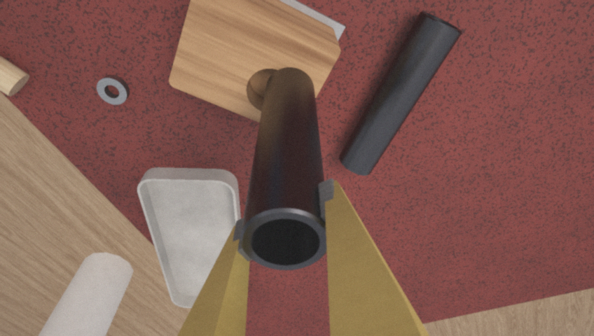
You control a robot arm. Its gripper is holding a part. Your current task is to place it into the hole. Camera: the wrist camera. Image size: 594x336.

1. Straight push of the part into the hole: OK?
No. Shift the part 13.4 mm left and 6.1 mm away from the camera. Then slide it straight in.
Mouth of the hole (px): (270, 91)
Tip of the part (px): (289, 91)
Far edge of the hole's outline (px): (268, 113)
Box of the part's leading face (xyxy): [265, 67, 314, 113]
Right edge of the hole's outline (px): (294, 94)
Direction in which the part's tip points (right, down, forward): [0.00, -0.59, 0.81]
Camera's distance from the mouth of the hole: 25.0 cm
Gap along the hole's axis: 9.1 mm
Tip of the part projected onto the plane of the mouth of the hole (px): (290, 85)
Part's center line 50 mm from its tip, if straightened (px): (288, 128)
